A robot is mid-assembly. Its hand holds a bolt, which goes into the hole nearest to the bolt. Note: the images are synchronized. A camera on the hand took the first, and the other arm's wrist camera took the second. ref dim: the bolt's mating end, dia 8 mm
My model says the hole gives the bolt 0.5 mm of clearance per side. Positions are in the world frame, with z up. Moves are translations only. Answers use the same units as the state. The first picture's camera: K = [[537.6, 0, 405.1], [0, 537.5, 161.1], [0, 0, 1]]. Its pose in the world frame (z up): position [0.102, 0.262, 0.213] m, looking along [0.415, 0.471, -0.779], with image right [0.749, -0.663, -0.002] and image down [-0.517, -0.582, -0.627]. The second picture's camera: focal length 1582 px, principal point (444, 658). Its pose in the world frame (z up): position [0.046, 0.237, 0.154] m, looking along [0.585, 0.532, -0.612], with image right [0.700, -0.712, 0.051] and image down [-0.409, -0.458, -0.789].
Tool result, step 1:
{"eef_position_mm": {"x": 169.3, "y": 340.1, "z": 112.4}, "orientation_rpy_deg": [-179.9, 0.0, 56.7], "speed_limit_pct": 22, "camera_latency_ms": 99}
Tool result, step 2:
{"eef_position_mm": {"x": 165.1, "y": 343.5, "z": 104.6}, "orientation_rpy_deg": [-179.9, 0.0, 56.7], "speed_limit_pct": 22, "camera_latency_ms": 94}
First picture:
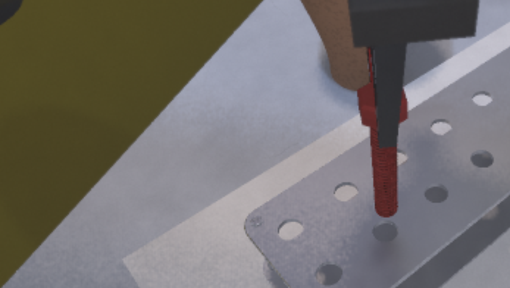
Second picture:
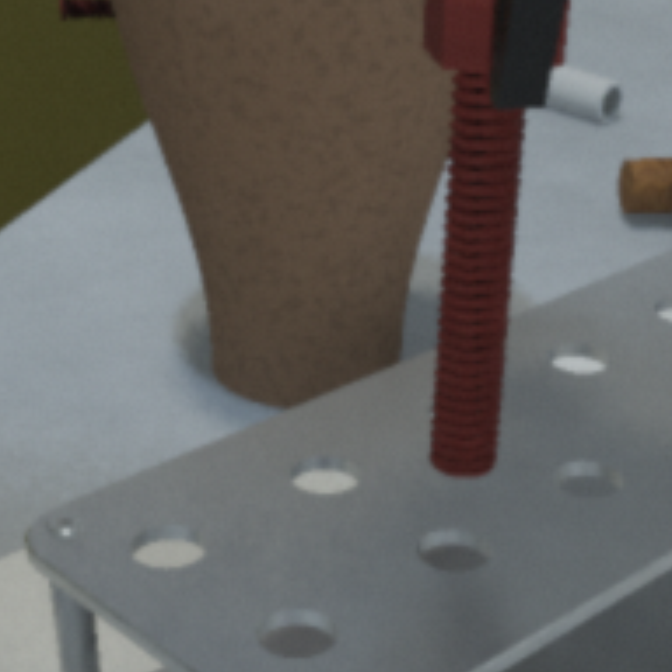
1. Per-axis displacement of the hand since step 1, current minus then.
{"x": -4.2, "y": 3.4, "z": -7.8}
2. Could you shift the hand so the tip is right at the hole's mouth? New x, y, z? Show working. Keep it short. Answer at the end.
Now at {"x": 165.1, "y": 343.5, "z": 104.6}
Move by {"x": -2.0, "y": -1.4, "z": -10.7}
x: 165.1 - 2.0 = 163.1
y: 343.5 - 1.4 = 342.1
z: 104.6 - 10.7 = 93.9
Answer: {"x": 163.1, "y": 342.1, "z": 93.9}
